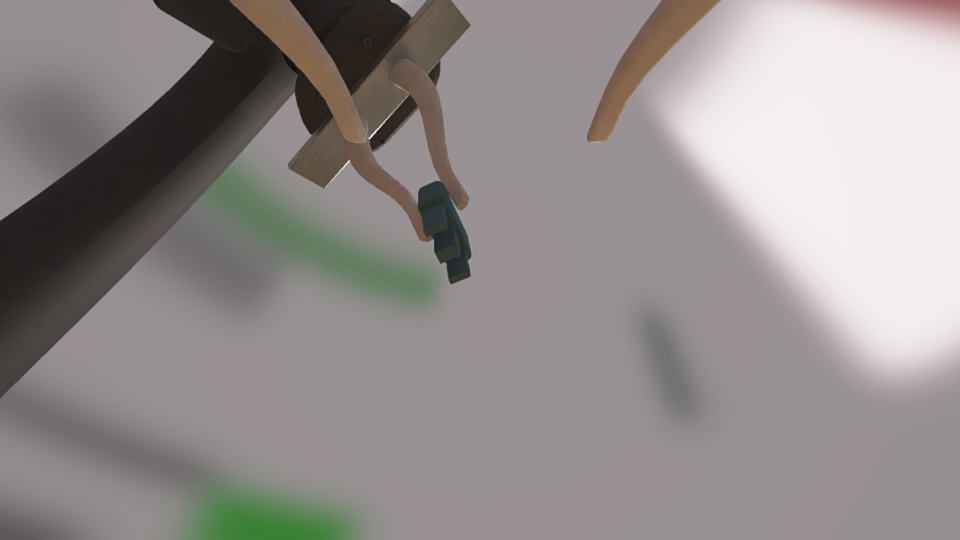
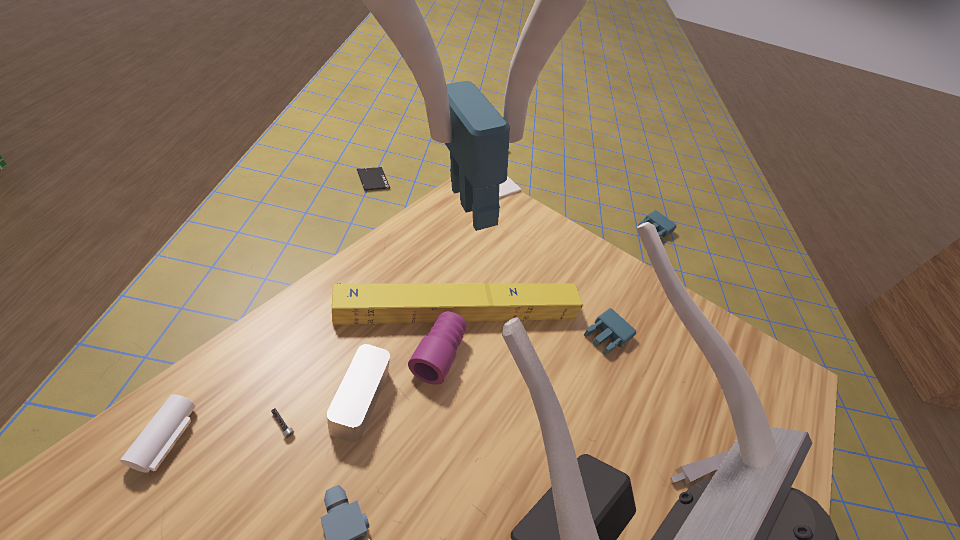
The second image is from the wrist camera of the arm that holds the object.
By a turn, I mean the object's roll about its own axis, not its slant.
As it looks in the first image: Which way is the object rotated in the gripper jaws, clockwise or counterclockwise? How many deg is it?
Clockwise, 22°
